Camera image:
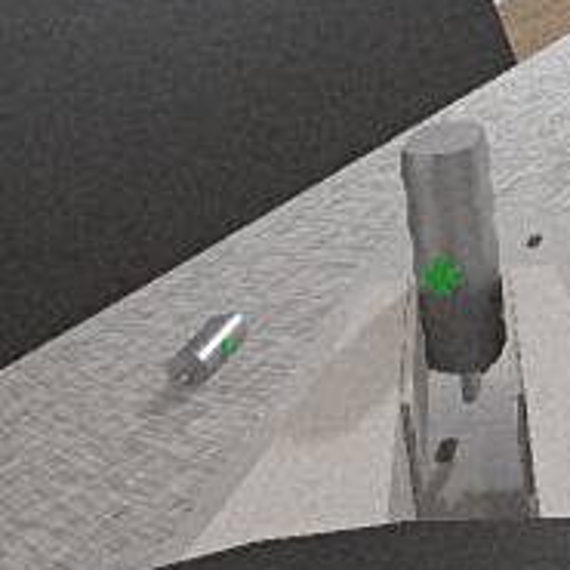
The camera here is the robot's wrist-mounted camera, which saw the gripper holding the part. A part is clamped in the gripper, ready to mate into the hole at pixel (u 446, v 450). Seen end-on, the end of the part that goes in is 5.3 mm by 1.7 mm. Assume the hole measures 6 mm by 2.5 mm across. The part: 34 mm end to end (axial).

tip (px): [472, 393]
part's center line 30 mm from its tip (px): [447, 171]
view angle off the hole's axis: 58°
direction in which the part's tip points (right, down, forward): [0.10, 0.97, 0.22]
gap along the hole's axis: 5.1 mm
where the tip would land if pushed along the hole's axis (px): [476, 427]

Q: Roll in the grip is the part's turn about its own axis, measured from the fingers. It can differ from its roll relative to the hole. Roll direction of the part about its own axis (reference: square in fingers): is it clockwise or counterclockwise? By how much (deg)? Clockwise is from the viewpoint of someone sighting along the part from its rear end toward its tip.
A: Can't tell exactly from this view: somewhere between 44° clockwise and 10° clockwise. I'd look again from closer, or from another side.

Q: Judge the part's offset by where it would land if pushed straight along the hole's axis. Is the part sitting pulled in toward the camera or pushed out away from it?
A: Pushed out away from the camera, 4.9 mm.

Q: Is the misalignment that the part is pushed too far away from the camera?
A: Yes

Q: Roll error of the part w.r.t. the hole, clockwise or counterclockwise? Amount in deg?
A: Can't tell exactly from this view: somewhere between 12° clockwise and 21° counterclockwise. A closer look or another angle would help.

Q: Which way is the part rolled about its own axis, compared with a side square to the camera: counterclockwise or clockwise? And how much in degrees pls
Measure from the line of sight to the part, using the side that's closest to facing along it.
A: Can't tell exactly from this view: somewhere between 25° clockwise and 8° counterclockwise. I'd look again from closer, or from another side.
